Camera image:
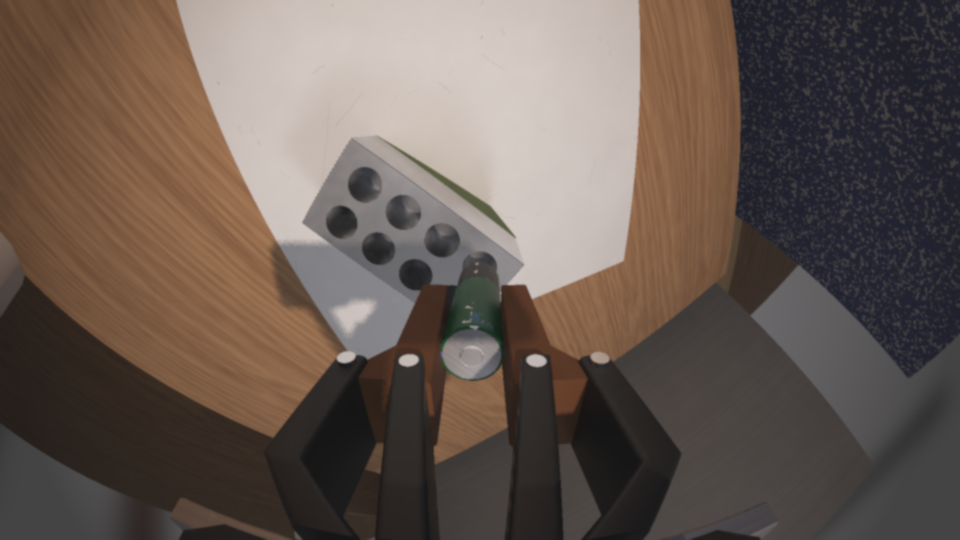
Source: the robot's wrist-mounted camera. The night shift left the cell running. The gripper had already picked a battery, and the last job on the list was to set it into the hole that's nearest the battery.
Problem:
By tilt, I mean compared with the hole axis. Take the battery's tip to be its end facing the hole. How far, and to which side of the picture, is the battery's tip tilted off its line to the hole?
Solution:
2° to the right
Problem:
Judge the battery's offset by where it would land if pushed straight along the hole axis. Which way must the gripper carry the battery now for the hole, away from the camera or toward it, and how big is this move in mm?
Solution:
Away from the camera, 8.1 mm.
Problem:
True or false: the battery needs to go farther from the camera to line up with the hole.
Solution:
True
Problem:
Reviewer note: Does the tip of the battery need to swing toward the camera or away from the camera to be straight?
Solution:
The tip needs to swing 6° toward the camera.
